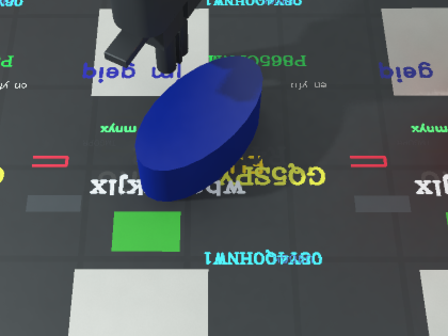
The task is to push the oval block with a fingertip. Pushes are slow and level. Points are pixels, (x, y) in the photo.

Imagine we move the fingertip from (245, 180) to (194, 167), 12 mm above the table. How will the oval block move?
It slides, and turns clockwise by about 20° (seen from above).
